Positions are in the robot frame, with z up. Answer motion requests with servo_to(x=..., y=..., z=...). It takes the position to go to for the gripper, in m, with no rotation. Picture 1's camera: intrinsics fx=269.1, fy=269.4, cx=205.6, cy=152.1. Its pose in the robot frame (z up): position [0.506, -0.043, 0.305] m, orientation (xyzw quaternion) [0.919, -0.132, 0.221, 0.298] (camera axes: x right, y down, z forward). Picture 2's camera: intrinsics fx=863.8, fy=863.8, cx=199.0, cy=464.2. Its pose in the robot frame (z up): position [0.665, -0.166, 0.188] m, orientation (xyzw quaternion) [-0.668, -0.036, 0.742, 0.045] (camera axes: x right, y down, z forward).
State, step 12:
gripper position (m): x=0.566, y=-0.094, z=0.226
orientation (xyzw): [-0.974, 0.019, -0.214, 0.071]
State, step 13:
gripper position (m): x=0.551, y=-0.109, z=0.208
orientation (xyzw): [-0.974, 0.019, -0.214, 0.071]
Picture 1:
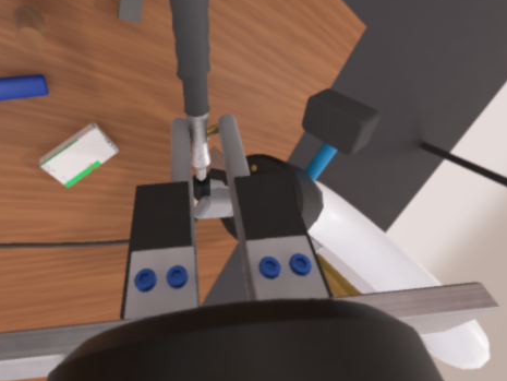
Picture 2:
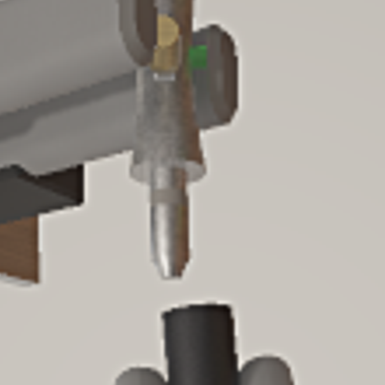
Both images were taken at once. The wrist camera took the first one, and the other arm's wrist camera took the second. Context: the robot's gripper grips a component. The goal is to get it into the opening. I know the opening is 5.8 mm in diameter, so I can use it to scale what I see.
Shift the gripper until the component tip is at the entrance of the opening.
servo_to(x=0.553, y=-0.114, z=0.204)

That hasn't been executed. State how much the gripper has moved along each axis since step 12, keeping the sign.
x=-0.015, y=-0.015, z=-0.018

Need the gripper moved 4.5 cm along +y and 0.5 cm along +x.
servo_to(x=0.556, y=-0.064, z=0.208)
